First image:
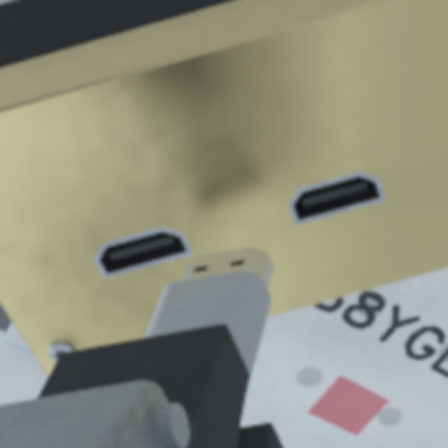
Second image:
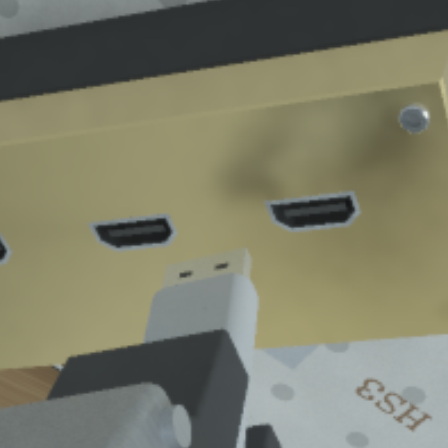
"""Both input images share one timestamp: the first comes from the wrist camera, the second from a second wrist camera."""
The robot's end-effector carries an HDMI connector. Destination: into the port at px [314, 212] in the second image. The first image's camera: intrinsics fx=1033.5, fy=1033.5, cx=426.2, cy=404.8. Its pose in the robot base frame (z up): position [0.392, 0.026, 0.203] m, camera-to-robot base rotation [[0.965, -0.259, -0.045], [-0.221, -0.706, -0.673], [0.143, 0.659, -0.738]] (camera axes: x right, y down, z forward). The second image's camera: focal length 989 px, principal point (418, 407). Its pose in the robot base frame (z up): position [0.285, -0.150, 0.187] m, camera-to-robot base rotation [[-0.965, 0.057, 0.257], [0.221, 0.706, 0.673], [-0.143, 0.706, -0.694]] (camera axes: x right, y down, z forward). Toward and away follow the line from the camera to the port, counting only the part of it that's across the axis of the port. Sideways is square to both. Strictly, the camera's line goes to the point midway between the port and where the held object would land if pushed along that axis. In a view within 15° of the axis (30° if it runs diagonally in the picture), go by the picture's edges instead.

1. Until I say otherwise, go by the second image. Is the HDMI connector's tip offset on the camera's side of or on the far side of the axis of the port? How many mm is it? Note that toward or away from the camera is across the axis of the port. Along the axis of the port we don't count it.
10.2 mm to the far side
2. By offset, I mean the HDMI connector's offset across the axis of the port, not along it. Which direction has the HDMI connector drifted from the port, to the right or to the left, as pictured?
It has drifted to the left.
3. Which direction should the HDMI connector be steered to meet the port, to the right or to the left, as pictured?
It should be steered to the right.
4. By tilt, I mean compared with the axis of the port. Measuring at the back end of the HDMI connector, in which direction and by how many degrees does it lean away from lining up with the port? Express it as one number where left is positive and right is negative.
-9.8°
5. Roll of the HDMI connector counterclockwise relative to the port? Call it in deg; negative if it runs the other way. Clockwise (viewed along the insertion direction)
0.0
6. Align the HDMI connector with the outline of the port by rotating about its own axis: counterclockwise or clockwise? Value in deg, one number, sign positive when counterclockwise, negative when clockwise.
0.0
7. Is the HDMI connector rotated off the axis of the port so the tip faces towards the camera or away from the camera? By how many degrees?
6.3° away
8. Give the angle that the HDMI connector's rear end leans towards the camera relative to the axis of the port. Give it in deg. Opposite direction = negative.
6.3
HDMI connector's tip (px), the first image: (229, 261)
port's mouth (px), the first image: (140, 250)
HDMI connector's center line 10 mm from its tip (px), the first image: (216, 299)
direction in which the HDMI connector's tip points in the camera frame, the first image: [0.06, -0.69, 0.73]
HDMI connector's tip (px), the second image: (211, 265)
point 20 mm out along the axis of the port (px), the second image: (287, 285)
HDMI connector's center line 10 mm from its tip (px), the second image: (205, 302)
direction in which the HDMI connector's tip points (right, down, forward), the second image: [-0.06, -0.69, 0.72]
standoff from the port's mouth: 11.8 mm
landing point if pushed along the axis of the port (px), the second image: (230, 225)
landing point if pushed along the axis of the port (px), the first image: (229, 223)
